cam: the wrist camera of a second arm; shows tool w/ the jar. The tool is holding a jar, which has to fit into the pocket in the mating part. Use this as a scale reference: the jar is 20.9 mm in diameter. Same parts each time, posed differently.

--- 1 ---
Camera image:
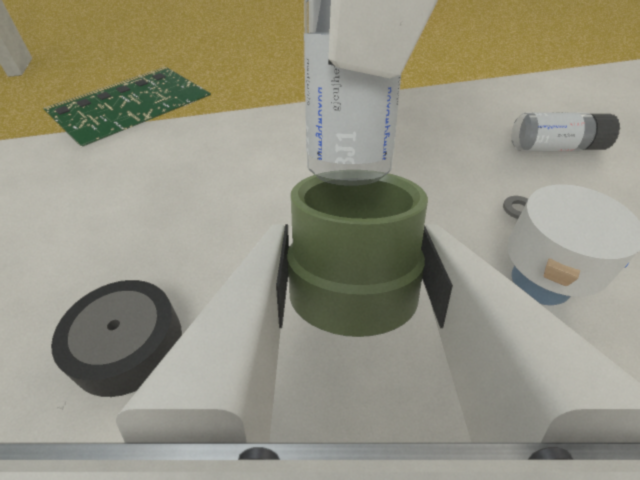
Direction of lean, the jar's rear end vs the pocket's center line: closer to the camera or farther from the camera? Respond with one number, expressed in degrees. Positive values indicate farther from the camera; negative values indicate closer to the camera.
+0.4
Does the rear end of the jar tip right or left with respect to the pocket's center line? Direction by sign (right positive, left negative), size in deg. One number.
-0.1
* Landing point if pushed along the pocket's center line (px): (348, 192)

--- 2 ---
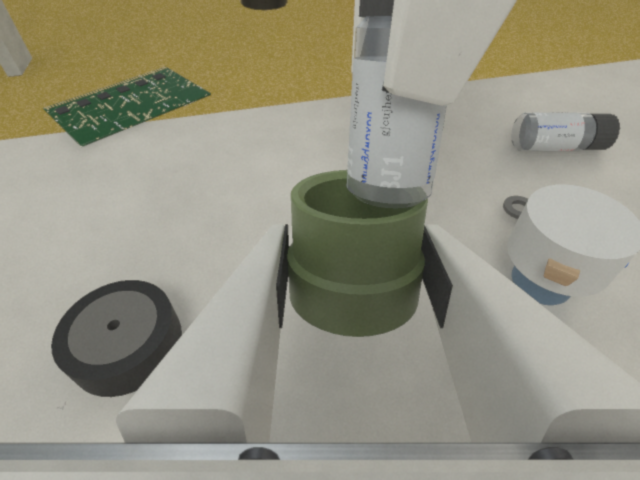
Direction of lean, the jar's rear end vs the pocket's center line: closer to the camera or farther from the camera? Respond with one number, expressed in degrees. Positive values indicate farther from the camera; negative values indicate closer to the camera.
+1.5
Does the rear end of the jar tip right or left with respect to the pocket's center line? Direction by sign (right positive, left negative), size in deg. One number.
+1.0
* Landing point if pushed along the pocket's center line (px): (387, 196)

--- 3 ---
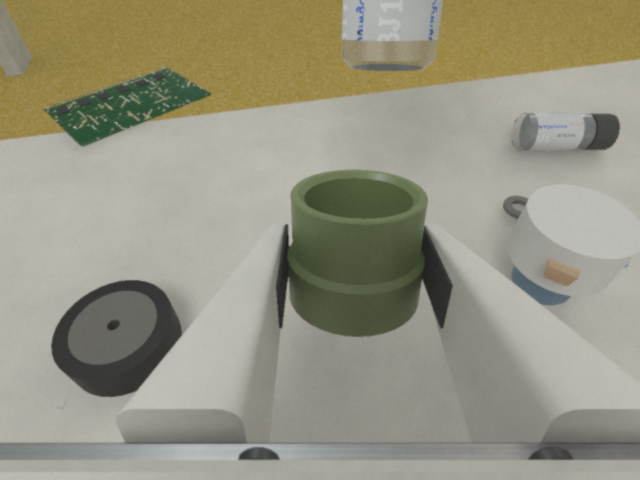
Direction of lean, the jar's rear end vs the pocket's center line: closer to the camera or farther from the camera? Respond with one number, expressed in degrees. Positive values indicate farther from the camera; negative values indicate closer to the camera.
+0.6
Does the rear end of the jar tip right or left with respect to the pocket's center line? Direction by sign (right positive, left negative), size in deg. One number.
-0.2
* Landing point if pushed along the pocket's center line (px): (377, 185)

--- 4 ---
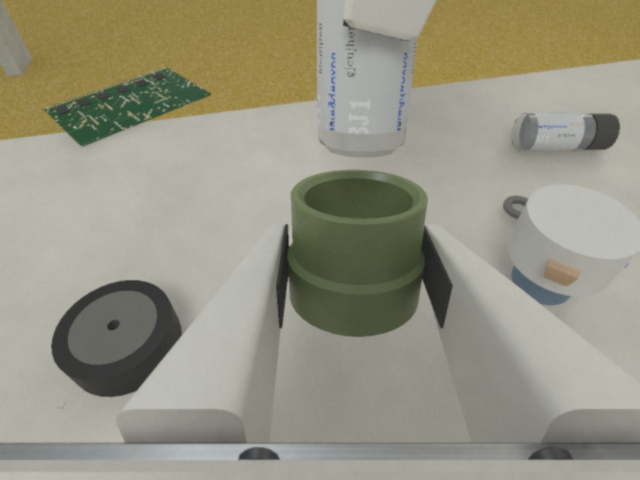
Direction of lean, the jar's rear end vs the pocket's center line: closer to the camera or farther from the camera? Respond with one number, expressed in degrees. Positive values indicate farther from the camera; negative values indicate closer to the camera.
0.0
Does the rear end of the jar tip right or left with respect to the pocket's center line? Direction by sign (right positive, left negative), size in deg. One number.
0.0
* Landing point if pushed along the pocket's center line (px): (358, 191)

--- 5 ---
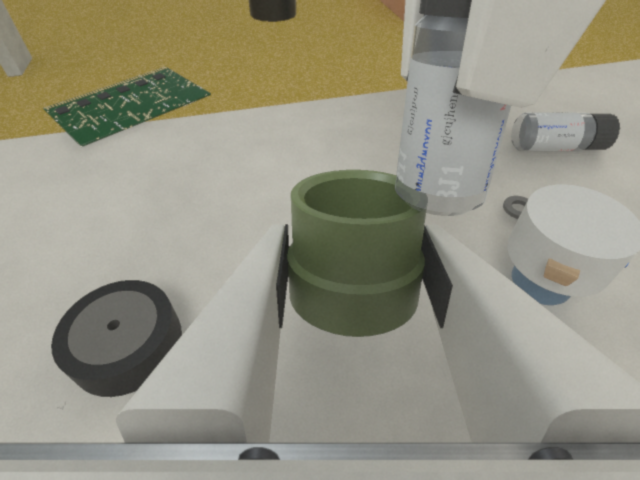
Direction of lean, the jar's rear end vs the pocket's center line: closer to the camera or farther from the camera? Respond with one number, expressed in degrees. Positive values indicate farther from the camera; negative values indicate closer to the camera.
-4.0
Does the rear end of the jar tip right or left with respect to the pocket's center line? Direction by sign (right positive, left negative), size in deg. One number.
+1.1
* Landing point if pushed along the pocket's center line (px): (437, 202)

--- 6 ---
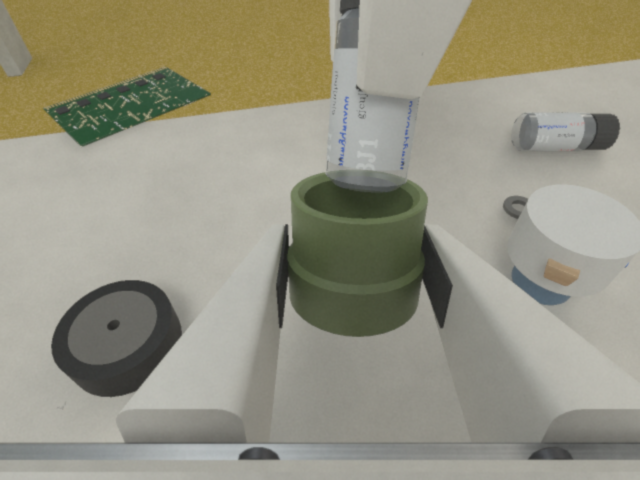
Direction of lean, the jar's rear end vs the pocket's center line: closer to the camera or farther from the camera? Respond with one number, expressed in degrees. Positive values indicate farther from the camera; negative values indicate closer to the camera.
+7.5
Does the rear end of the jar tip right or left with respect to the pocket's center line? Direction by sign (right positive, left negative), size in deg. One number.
+2.9
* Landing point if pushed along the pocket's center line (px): (364, 188)

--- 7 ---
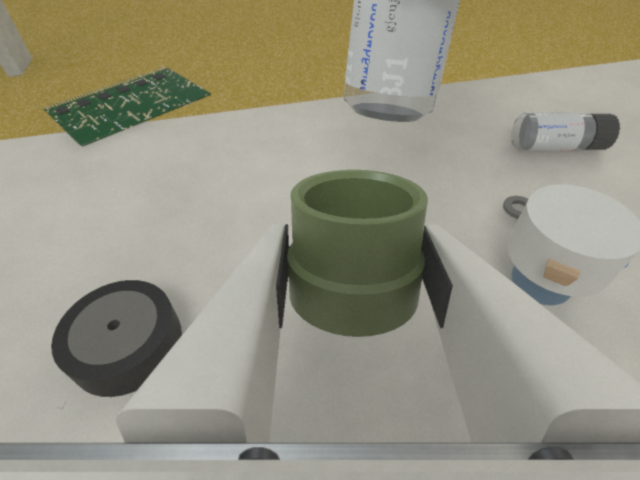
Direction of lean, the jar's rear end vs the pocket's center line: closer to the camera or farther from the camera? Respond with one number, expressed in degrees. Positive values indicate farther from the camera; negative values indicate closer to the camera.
-1.6
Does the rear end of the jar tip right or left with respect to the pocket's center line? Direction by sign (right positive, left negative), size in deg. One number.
+5.1
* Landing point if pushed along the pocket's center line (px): (380, 190)

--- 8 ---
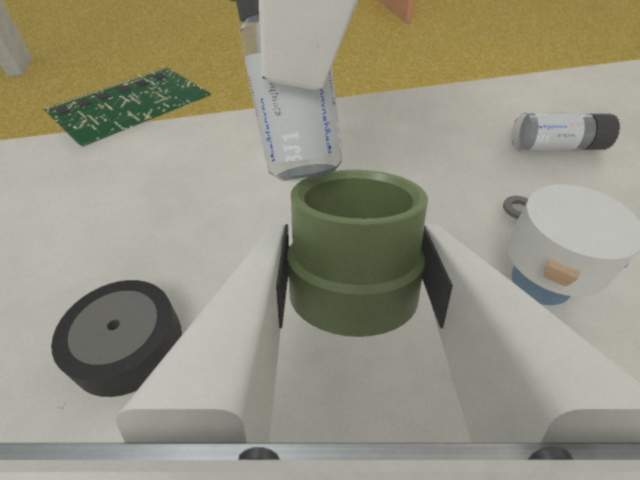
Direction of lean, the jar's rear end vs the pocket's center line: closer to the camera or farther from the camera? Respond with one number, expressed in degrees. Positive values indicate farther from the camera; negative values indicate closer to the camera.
+5.2
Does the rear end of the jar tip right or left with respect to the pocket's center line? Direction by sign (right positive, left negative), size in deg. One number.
-8.3
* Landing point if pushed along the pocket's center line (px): (306, 177)
